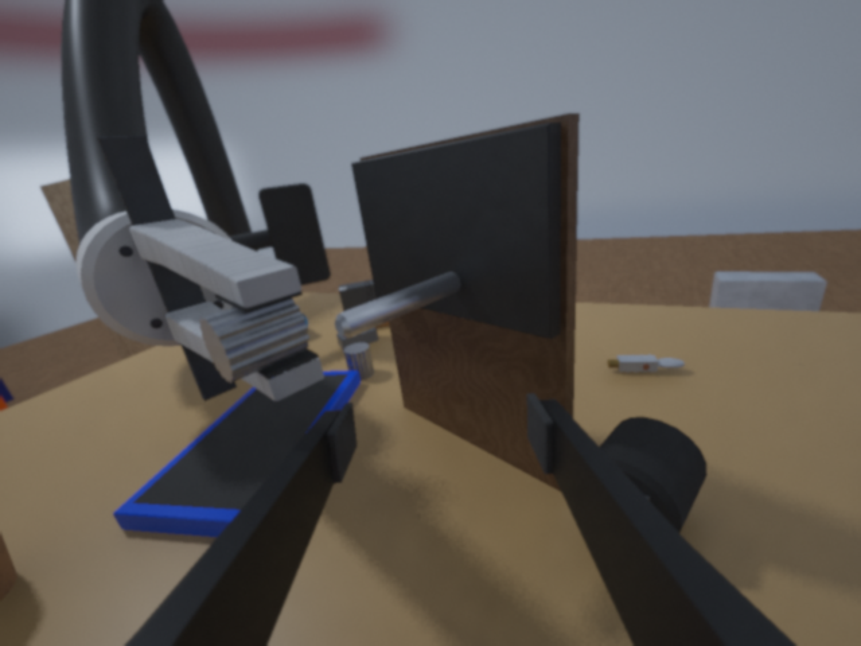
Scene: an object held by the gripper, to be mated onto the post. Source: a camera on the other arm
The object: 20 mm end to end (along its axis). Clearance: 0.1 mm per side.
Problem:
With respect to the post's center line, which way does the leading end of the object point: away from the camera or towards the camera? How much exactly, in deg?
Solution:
away, 2.4 degrees
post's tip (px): (339, 328)
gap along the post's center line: 11 mm
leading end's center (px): (292, 321)
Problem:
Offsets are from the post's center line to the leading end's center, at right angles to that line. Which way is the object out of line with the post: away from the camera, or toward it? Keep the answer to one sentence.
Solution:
It is out of line away from the camera.
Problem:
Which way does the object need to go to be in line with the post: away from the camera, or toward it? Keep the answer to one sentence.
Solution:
It needs to go toward the camera.
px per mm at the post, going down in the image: 3.5
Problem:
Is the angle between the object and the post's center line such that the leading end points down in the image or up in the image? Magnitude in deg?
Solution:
up, 0.9 degrees
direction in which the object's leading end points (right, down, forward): [0.68, -0.35, 0.64]
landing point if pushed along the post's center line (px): (327, 309)
